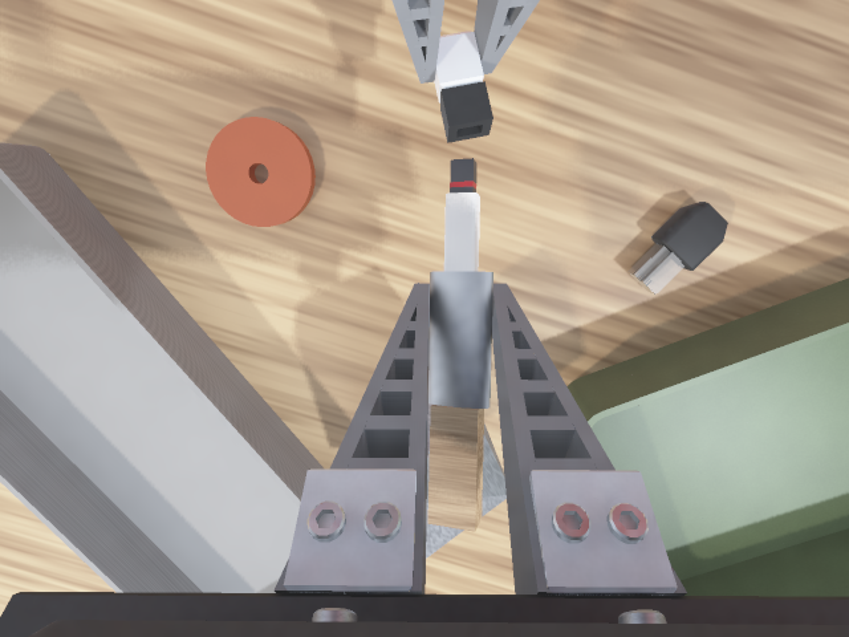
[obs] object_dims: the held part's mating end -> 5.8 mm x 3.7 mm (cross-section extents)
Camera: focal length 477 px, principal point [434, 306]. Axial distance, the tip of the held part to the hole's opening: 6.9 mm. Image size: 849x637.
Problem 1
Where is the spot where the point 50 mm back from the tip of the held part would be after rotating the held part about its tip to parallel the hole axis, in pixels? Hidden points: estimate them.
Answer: [507, 361]

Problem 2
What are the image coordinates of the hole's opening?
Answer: [469, 131]

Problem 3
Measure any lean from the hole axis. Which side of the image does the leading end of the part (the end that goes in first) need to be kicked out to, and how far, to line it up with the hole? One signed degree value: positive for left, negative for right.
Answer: 14°

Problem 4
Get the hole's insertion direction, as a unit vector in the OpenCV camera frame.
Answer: [-0.20, -0.97, 0.10]

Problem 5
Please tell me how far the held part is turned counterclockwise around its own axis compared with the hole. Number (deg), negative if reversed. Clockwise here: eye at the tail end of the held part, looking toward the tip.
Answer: 18

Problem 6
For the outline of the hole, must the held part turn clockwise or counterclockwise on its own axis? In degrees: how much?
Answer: Clockwise, 18°

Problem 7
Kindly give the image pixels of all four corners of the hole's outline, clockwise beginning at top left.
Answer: [457, 129], [483, 124], [481, 132], [456, 137]

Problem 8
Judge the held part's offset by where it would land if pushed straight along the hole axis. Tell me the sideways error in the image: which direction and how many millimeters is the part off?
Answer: Left, 2.9 mm

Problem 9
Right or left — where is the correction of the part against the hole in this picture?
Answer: Right

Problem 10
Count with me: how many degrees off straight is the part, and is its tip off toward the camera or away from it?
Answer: 4 degrees, toward the camera.

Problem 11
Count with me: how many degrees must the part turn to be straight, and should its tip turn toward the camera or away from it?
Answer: 4 degrees, away from the camera.

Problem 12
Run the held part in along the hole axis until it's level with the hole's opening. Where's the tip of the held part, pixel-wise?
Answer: [458, 134]

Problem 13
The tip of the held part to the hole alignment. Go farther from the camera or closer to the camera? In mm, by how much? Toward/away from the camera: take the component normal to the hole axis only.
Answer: Closer, 0.4 mm
